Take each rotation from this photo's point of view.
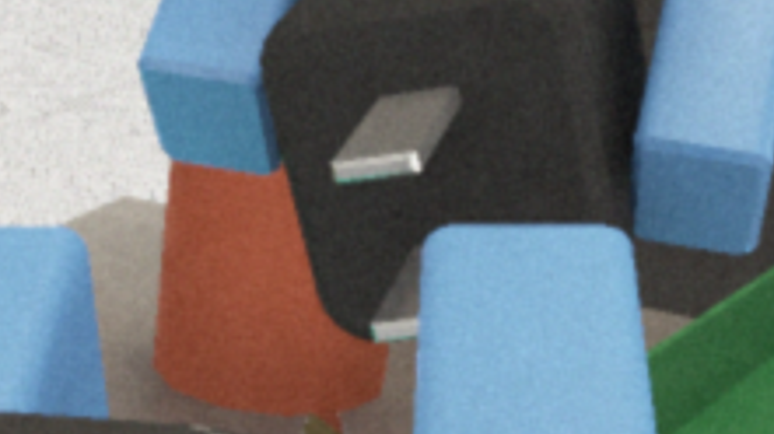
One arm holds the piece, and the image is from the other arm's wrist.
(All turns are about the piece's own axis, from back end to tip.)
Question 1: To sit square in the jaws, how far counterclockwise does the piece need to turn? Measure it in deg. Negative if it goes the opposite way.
-18
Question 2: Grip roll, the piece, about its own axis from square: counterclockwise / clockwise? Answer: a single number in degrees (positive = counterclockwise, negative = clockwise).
18
